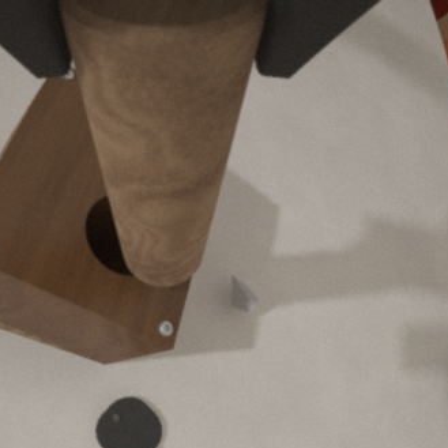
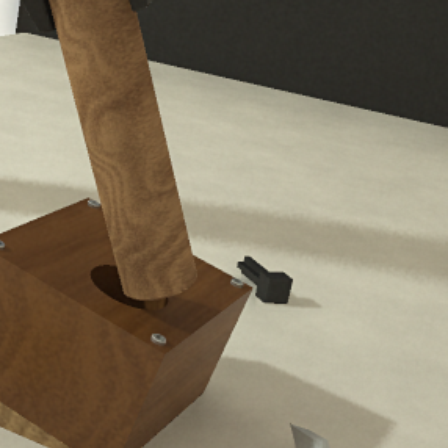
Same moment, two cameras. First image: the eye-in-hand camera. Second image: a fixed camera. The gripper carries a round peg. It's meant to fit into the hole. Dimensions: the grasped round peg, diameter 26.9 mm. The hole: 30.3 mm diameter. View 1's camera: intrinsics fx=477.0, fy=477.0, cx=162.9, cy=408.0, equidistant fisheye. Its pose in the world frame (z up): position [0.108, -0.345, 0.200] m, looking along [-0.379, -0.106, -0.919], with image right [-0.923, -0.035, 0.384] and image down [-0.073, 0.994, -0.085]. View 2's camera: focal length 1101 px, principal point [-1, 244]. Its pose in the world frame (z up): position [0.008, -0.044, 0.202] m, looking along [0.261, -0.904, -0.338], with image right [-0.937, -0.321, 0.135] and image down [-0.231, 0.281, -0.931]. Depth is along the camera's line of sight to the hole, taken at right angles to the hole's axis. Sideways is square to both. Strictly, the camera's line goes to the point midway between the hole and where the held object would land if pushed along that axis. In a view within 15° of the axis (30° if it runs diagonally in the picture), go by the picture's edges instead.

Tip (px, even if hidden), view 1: [163, 249]
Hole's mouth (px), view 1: [125, 234]
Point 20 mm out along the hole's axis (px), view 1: [157, 213]
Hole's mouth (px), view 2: [129, 286]
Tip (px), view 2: [160, 285]
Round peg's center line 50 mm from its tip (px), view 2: [128, 154]
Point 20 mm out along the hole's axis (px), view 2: [148, 240]
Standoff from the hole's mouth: 8.1 mm
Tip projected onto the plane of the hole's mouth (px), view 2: [152, 304]
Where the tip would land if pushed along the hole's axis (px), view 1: [150, 256]
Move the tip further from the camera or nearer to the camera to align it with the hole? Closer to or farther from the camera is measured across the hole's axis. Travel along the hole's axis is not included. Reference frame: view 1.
Nearer
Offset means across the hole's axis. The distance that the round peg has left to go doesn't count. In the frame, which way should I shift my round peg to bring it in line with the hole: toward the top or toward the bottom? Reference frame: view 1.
top
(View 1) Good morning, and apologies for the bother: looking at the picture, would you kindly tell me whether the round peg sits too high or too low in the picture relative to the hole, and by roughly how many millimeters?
Too low, by 11.2 mm
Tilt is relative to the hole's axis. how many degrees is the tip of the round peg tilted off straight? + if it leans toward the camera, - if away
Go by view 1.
-29°
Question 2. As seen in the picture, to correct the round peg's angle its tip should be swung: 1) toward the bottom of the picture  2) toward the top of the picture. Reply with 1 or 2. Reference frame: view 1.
2
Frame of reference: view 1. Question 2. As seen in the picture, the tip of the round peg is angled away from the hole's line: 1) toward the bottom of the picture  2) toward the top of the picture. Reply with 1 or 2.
1
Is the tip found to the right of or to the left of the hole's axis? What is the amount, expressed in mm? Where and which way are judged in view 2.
Right, 10.3 mm
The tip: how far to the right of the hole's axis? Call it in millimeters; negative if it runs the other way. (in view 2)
10.3
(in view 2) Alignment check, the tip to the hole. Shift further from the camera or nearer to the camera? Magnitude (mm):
Further, 6.2 mm
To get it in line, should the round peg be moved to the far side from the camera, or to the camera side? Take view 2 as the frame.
To the far side from the camera, 6.2 mm.
